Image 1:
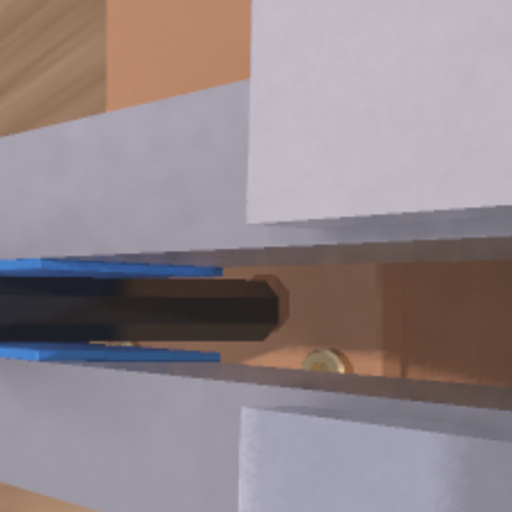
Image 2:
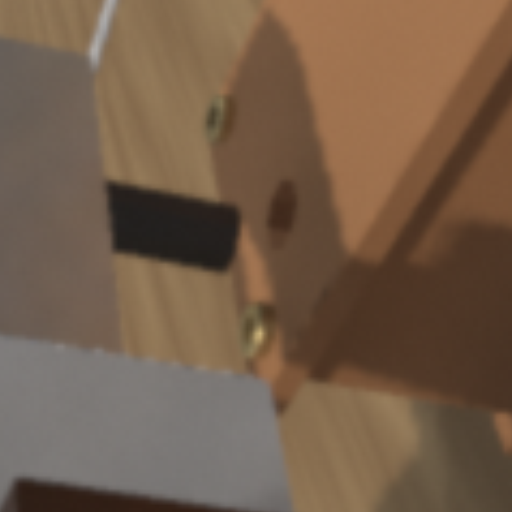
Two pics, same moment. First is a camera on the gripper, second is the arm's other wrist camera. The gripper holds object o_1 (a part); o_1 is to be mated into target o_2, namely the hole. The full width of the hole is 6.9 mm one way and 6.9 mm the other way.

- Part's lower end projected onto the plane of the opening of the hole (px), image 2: (285, 249)
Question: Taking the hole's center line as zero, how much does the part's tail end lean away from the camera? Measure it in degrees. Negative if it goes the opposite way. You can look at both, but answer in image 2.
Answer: +1.0
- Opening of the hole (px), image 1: (264, 304)
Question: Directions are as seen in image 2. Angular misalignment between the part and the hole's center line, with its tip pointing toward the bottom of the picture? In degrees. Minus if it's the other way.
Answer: +0.9
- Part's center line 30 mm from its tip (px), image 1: (21, 309)
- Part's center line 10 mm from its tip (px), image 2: (128, 219)
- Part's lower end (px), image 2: (228, 239)
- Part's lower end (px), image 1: (255, 310)
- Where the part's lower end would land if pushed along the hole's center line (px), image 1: (295, 310)
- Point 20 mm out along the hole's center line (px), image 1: (124, 303)
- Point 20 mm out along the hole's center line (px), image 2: (85, 178)
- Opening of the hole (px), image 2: (281, 214)
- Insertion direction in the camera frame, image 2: [0.97, 0.18, 0.15]
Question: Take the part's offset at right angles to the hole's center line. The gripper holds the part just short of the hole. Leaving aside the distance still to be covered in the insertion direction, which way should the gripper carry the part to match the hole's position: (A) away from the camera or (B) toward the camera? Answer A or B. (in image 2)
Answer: A
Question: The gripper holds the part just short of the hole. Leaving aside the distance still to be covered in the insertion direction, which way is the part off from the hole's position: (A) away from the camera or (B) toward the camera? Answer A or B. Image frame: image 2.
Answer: B
